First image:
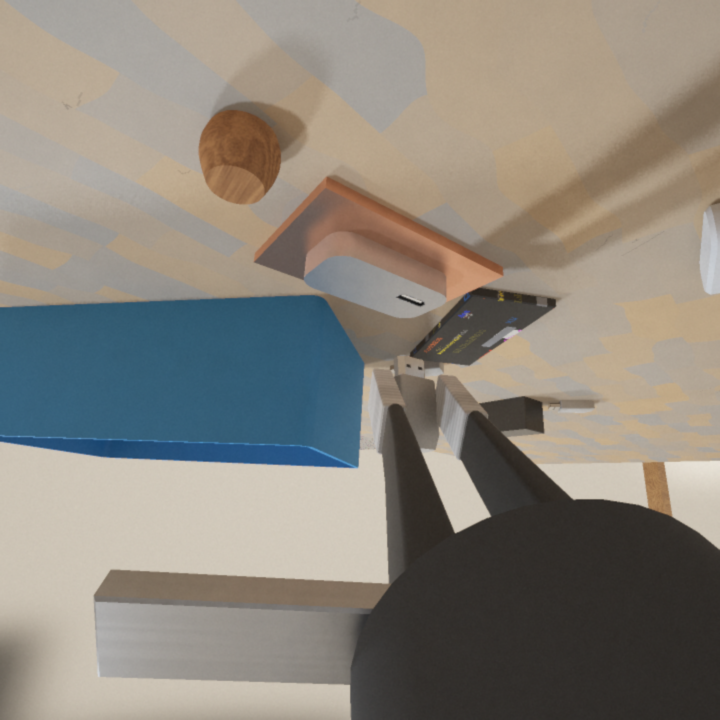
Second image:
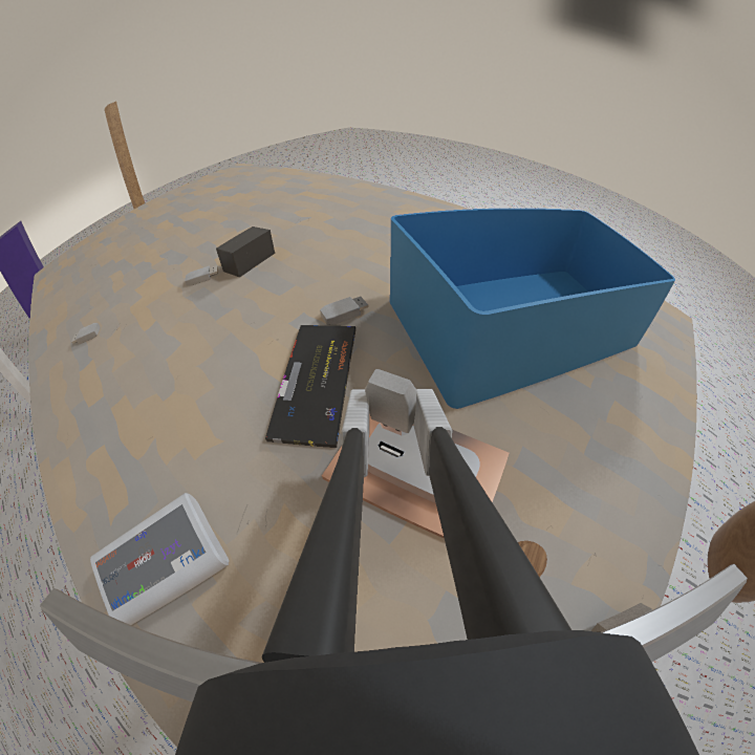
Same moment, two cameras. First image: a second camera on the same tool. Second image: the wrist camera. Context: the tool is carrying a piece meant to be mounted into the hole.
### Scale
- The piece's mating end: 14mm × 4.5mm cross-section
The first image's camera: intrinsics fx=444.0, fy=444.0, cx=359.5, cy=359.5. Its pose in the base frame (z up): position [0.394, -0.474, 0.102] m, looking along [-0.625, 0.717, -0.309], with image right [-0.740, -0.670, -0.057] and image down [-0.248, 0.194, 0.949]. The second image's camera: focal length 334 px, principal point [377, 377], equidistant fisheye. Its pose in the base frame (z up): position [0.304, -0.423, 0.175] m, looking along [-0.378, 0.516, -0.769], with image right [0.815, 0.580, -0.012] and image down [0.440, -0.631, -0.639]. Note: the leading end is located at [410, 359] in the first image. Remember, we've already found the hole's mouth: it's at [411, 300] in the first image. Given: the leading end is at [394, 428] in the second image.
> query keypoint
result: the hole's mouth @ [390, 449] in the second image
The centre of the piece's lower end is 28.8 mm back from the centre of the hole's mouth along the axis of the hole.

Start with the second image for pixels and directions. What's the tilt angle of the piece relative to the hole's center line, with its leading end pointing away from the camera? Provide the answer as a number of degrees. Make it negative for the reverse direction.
+5

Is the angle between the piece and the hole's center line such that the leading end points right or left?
Right

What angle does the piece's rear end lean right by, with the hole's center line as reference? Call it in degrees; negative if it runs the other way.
-4

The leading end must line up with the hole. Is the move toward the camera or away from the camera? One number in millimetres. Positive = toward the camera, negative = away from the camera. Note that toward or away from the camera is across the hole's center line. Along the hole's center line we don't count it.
-4

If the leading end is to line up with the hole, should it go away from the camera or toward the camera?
Away

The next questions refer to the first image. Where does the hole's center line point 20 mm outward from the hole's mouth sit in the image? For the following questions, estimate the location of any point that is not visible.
[410, 342]

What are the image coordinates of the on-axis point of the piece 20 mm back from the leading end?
[413, 405]

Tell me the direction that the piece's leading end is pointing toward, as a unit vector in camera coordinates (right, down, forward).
[-0.03, -0.93, 0.37]

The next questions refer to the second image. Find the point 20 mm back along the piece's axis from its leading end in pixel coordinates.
[392, 405]

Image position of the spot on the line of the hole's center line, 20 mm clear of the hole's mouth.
[391, 430]

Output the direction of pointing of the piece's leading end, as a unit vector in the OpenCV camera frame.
[0.09, 0.58, 0.81]

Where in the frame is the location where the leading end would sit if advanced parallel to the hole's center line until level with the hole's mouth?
[392, 455]

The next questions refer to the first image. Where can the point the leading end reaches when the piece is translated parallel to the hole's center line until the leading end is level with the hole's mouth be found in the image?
[411, 296]
